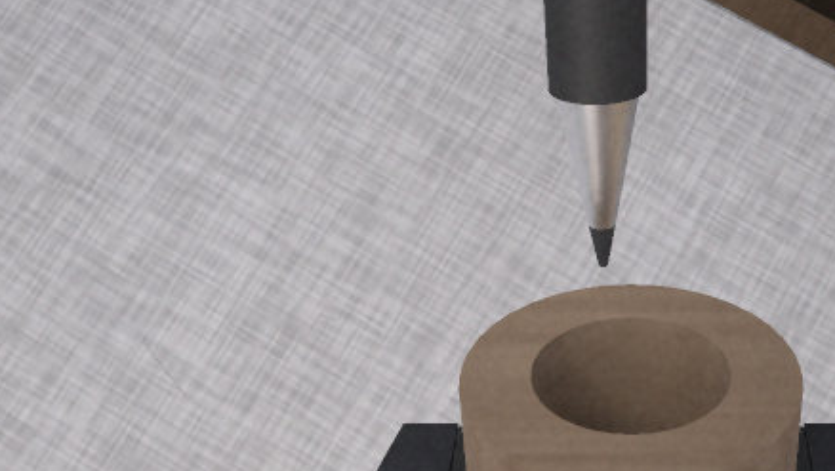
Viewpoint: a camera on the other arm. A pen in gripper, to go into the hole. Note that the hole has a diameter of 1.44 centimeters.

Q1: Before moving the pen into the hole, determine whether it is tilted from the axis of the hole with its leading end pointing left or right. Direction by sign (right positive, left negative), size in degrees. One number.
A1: 1
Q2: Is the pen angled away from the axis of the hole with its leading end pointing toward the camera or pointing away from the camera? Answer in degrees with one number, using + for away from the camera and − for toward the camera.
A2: -1
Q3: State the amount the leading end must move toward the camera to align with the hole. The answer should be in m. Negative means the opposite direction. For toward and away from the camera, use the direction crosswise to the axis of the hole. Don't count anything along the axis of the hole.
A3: 0.0140
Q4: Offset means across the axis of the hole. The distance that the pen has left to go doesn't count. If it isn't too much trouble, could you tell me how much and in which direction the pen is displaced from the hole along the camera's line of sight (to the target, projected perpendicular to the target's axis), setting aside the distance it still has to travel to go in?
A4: 14.0 mm away from the camera
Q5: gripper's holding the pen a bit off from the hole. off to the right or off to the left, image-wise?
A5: to the left
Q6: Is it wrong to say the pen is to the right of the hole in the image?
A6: Yes
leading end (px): [603, 264]
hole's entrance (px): [631, 371]
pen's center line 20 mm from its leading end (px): [596, 28]
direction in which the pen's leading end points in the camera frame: [0.01, 0.88, 0.47]
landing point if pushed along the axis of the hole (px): [603, 273]
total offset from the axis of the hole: 0.0142 m
